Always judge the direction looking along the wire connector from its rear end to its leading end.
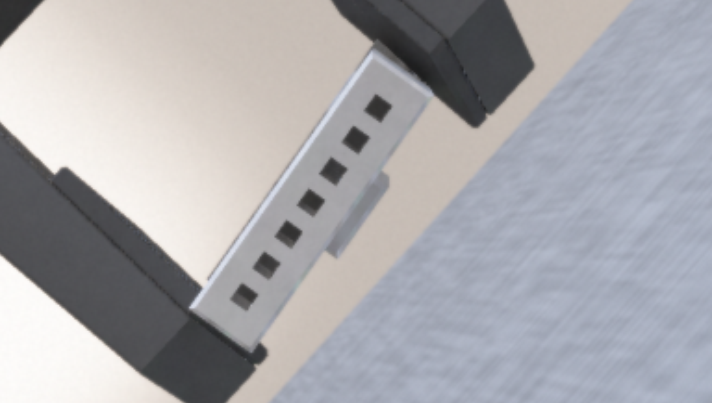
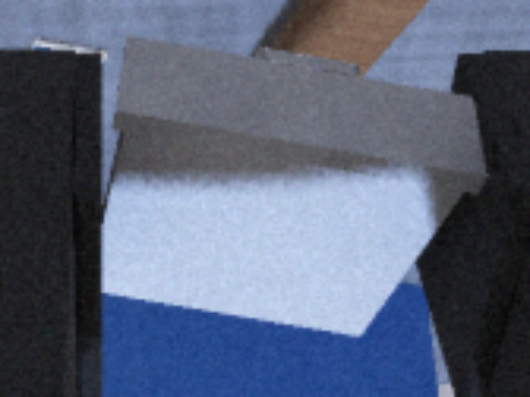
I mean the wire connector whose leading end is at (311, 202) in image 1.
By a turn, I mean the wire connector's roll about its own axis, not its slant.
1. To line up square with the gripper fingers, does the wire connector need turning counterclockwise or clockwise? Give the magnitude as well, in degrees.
counterclockwise, 7.6°
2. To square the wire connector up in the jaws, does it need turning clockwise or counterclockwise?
counterclockwise
